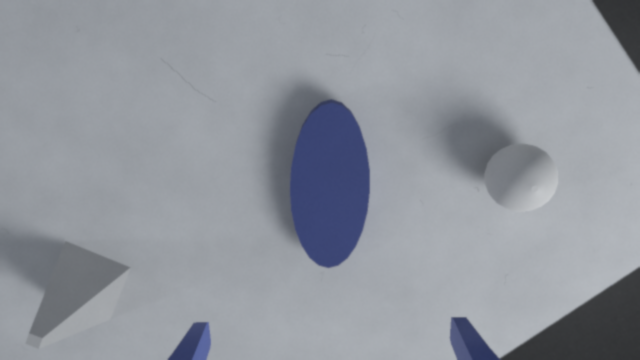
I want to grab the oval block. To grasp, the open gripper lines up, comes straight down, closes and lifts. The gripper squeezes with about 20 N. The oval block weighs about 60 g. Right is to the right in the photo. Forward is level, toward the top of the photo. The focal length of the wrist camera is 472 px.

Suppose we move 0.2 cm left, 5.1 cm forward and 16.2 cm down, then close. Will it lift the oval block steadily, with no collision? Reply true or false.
false

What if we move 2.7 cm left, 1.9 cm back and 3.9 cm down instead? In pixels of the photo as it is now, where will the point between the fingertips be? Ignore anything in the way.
(263, 311)

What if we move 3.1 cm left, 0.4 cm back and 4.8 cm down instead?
(254, 269)
